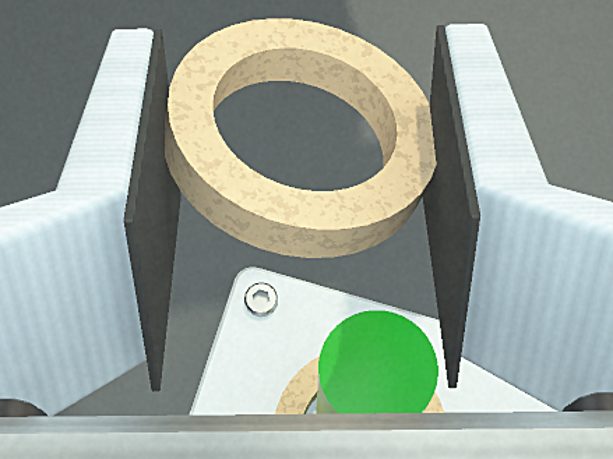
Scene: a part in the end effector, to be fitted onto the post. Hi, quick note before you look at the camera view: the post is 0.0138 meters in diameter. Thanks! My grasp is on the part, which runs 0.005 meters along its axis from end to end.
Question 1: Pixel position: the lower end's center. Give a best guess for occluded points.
[295, 147]
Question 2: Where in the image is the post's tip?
[378, 368]
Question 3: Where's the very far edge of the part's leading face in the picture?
[300, 54]
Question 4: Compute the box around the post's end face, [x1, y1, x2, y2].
[318, 310, 437, 429]
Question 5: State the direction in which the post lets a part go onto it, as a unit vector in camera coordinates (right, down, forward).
[0.02, 0.40, 0.92]
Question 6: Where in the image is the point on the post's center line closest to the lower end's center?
[393, 312]
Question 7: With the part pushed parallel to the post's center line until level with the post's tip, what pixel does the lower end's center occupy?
[297, 228]
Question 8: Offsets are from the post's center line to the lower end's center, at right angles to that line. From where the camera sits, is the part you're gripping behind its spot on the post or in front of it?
Behind
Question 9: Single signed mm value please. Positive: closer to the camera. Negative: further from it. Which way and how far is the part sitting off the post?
-16
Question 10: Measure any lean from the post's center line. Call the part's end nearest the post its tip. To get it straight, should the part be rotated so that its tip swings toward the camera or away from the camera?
Away from the camera
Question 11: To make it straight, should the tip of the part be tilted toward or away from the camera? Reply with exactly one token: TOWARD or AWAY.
AWAY
